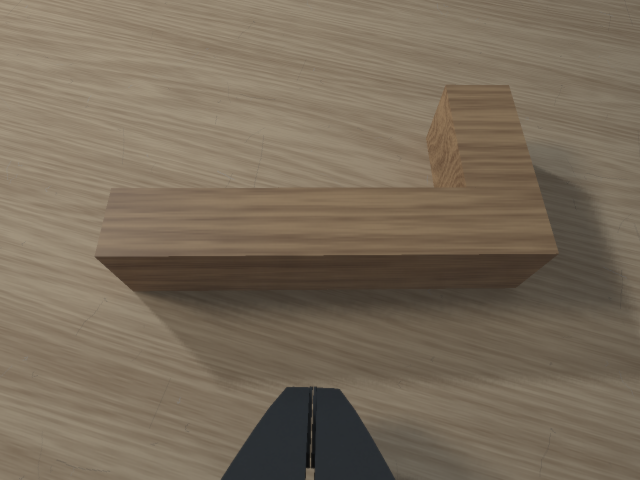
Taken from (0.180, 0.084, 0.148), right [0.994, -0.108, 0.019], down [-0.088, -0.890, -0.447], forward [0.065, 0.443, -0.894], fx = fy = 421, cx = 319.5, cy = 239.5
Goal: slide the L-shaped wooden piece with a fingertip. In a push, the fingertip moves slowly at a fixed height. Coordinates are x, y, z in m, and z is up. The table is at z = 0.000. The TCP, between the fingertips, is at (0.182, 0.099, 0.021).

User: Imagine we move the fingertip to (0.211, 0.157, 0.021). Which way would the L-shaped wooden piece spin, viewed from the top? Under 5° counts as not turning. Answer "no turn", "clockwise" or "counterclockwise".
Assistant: no turn

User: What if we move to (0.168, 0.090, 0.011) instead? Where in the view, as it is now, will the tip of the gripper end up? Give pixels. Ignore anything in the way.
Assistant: (267, 431)

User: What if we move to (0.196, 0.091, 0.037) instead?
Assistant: (373, 410)
